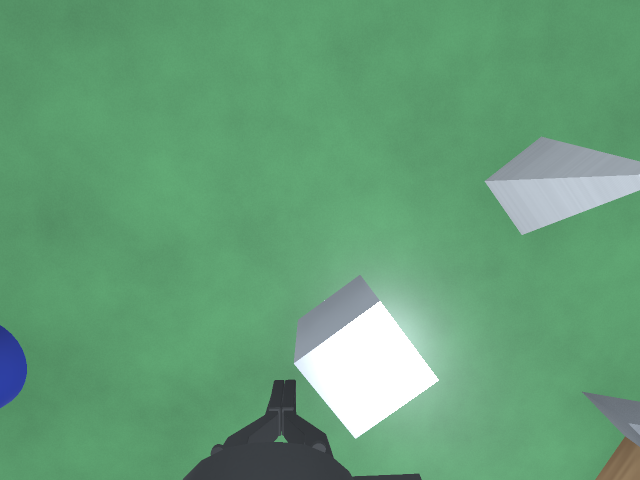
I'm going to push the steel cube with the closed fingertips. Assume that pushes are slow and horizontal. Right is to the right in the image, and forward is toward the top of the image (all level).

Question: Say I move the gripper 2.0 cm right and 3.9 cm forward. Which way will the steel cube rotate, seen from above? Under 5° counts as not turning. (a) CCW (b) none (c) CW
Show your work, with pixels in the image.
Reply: The push goes from [285, 392] to [320, 326].
In the image, it goes mostly up.
The center of mass is at [358, 345]. Projected to the push's height, it's at [353, 333].
The push's line passes left of the center of mass.
Pushing up, left of the center of mass, turns it clockwise.
Answer: c
